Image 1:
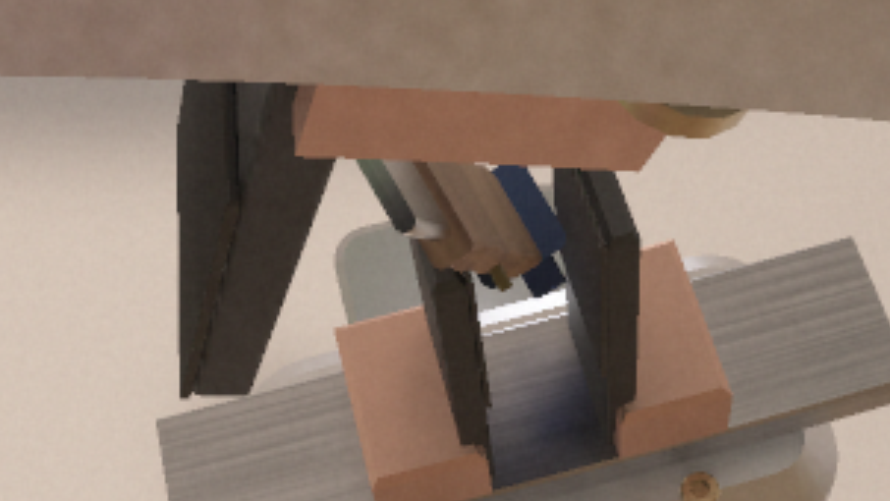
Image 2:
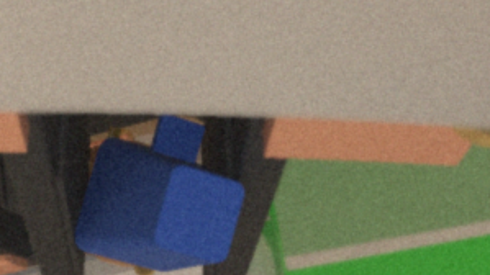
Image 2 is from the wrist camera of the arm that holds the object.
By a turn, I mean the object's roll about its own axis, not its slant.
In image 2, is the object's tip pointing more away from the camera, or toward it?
away

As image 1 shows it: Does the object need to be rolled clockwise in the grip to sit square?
yes

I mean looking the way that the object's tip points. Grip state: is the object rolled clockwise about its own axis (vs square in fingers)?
yes

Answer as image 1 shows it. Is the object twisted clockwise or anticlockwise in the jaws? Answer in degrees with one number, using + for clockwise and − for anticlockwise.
-15

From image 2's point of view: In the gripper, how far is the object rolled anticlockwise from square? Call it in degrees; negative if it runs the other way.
-15
